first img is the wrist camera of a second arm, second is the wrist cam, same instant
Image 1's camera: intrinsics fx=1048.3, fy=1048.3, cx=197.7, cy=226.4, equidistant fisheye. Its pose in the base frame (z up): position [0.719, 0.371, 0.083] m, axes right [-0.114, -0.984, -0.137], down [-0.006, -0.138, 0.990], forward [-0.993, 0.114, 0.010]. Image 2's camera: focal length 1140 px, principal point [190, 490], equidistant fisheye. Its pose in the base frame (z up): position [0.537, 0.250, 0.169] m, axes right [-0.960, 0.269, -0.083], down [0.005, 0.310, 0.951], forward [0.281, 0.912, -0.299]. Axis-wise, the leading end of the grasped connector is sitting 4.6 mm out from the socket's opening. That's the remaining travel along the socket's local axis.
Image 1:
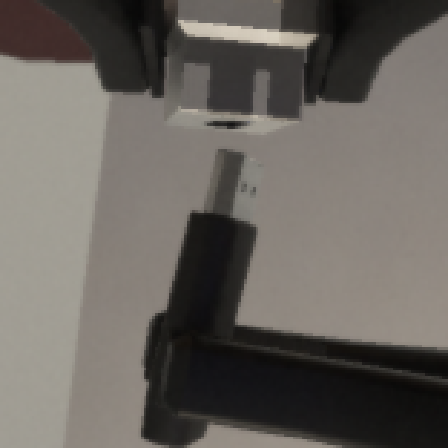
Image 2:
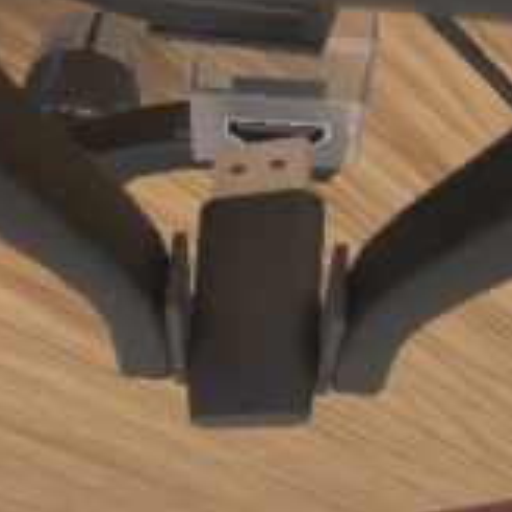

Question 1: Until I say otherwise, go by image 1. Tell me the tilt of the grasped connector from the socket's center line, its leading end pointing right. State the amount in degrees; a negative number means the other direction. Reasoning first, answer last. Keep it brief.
Leading end at [240, 156]
30 mm back along its center line: [191, 362]
If it were straight, that would be at [223, 367]
The difference has a component of 32.3 px left
At about 7.04 px/mm, that's 32.3 / 7.04 = 4.6 mm
Its tail end leans asin(4.6 / 30) = 9° that way, so its leading end points right
So: 9

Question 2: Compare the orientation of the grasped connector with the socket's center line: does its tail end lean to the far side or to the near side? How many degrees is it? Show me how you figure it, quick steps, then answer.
If it were straight, the grasped connector would be seen about 87° from end-on
It's seen about 86° from end-on
Its tail end leans 87 - 86 = 1° to the near side, so its leading end points to the far side
So: near side, 1°

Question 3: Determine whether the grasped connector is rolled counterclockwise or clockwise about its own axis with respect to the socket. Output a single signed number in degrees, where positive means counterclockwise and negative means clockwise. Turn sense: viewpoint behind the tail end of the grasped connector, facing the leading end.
22

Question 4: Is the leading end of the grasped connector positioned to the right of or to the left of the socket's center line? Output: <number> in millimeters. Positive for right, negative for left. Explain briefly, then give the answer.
Leading end at [240, 156], socket at [226, 124]
Gap along the axis ≈ 4.6 mm
Pushed straight in, it lands at [243, 124]
Its miss has a component of 16.9 px right
Scale that way ≈ 7.04 px/mm
Offset = 16.9 / 7.04 = 2.4 mm
So: 2.4

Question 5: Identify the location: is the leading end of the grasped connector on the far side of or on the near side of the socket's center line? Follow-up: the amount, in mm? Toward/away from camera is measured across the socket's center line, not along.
near side, 1.2 mm
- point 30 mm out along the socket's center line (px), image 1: [209, 333]
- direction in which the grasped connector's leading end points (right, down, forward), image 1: [0.23, -0.97, 0.00]
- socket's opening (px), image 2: [276, 133]
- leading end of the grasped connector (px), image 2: [265, 148]
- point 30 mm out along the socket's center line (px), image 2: [265, 307]
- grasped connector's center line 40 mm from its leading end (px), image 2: [248, 414]
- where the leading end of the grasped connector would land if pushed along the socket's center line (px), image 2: [266, 123]

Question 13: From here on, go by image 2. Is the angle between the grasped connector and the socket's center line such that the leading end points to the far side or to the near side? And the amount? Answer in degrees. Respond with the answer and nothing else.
near side, 9°

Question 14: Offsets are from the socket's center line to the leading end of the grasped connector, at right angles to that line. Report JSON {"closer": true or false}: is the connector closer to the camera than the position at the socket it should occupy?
{"closer": true}
